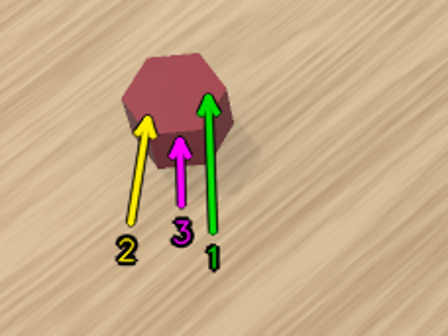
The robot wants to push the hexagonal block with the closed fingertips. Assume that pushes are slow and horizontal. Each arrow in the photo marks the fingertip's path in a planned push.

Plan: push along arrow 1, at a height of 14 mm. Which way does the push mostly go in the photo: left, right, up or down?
up

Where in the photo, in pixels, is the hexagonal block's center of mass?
[178, 111]

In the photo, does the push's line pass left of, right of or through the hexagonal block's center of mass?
Right of it

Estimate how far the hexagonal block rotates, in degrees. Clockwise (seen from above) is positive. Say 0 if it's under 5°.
-28
